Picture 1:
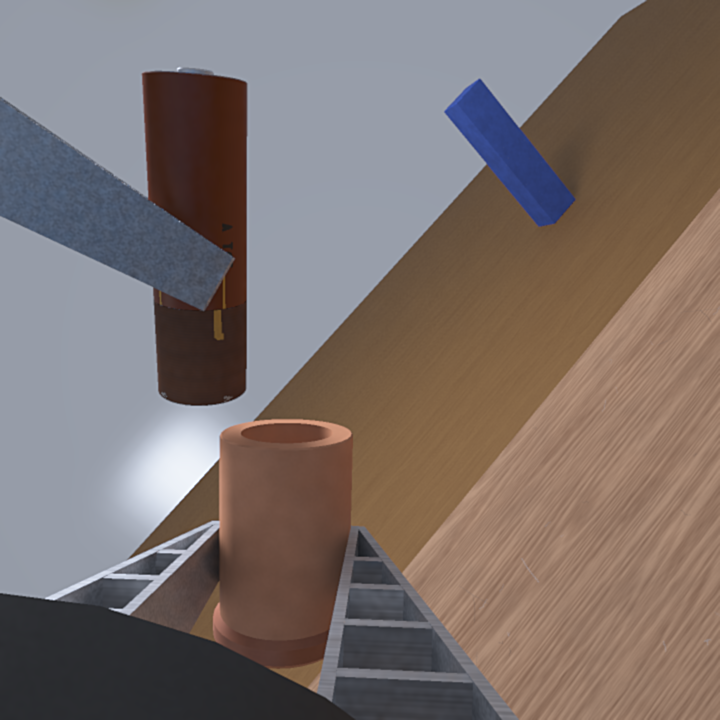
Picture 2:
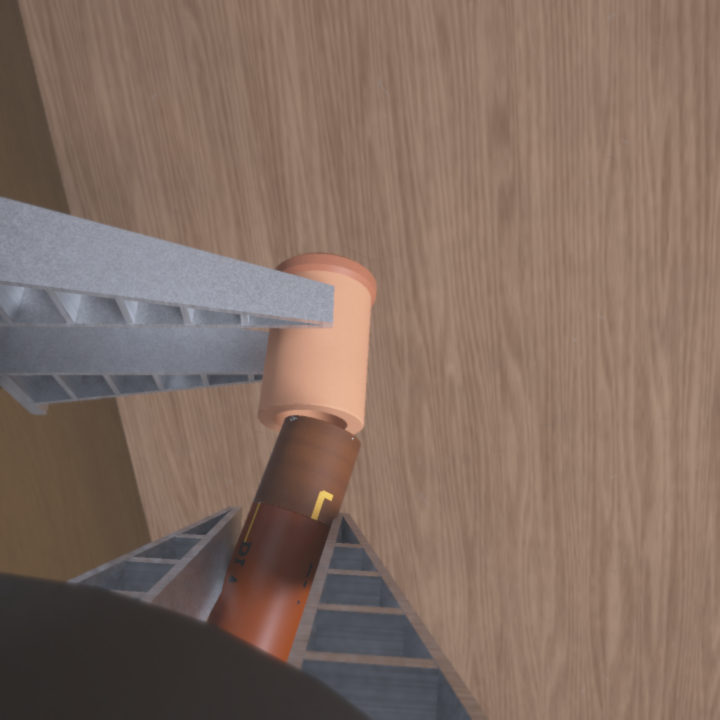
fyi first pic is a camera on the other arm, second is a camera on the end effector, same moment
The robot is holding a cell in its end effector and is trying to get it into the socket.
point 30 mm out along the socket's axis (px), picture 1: [288, 307]
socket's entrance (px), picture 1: [287, 432]
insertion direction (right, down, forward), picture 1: [-0.02, 0.99, 0.10]
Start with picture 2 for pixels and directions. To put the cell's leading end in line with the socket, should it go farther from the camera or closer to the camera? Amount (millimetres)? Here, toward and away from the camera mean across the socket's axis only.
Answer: farther, 21 mm
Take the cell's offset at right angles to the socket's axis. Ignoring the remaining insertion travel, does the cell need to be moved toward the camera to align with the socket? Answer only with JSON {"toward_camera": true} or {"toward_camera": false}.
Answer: {"toward_camera": false}
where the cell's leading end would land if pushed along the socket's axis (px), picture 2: [326, 398]
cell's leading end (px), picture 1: [203, 389]
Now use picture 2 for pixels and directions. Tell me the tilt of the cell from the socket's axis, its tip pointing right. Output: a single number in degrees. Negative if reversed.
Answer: 14
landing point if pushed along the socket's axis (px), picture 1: [203, 426]
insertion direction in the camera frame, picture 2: [0.06, -0.90, 0.42]
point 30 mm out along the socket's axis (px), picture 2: [300, 525]
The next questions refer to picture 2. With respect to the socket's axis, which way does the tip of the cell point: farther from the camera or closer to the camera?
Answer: closer
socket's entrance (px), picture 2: [310, 422]
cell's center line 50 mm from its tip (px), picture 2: [251, 632]
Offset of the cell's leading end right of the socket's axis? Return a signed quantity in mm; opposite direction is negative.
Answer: 4
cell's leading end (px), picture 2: [323, 431]
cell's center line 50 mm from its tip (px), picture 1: [198, 177]
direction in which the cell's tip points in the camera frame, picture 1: [-0.07, 0.94, 0.34]
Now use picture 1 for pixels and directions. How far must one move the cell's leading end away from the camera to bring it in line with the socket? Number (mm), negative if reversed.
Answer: -8
